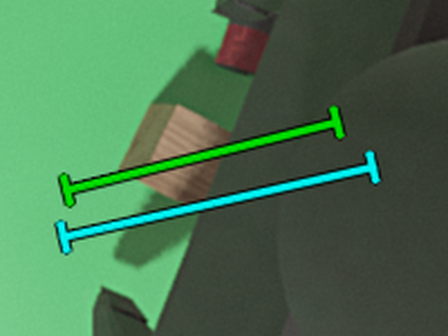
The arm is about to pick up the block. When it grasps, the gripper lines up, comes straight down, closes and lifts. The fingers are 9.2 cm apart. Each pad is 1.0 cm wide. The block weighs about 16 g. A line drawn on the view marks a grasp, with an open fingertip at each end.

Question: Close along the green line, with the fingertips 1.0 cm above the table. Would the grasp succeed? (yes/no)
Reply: yes
